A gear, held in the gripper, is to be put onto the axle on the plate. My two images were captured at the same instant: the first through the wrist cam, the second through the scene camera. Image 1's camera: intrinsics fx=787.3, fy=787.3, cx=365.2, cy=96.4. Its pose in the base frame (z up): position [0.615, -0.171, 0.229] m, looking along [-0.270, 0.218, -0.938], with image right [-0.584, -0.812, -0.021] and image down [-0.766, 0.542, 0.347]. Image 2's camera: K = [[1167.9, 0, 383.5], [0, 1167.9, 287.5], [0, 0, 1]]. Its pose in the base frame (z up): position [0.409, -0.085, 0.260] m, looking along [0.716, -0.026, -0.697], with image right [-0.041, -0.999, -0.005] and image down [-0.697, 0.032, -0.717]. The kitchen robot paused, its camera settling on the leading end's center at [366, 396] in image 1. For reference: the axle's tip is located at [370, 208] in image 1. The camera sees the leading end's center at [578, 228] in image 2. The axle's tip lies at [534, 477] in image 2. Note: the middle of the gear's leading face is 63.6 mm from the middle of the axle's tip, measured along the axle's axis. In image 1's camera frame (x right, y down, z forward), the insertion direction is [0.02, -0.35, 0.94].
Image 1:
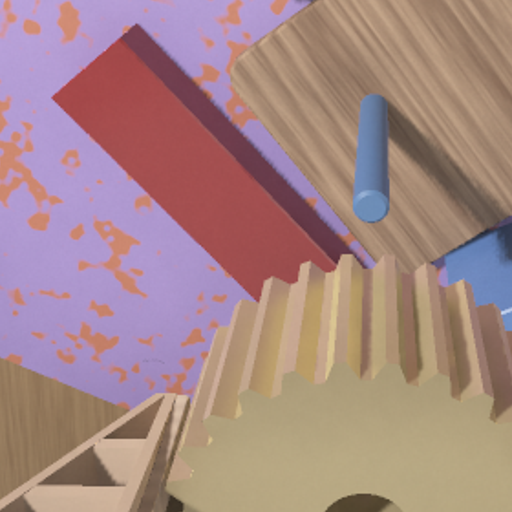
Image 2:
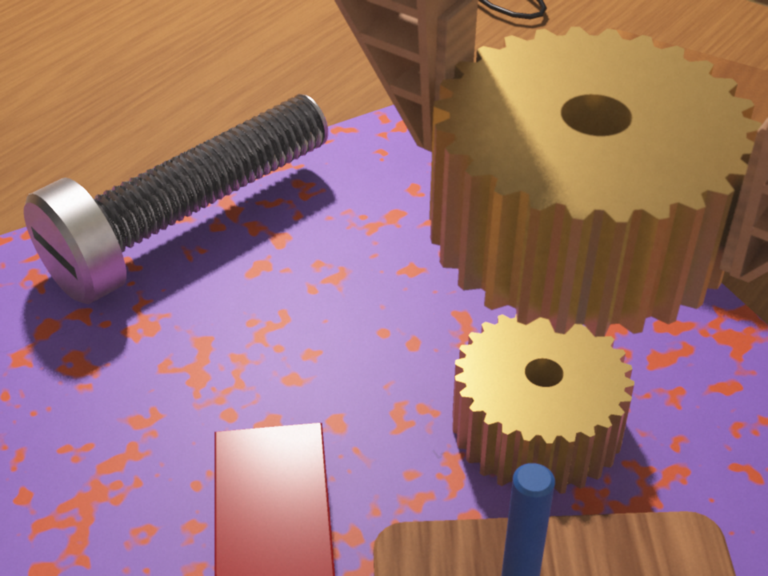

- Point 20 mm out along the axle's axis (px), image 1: [369, 256]
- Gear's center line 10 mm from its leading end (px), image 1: [365, 448]
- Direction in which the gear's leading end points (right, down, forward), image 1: [0.01, -0.35, 0.94]
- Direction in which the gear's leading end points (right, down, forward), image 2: [0.00, 0.71, 0.70]
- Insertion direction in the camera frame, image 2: [0.00, 0.72, 0.70]
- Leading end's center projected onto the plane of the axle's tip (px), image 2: [542, 467]
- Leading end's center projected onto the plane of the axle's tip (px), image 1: [372, 195]
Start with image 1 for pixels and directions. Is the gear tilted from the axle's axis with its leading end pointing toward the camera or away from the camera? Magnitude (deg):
0 degrees
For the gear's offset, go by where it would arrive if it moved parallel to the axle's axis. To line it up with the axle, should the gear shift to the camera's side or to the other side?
the other side
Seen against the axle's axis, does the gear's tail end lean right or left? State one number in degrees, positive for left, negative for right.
0
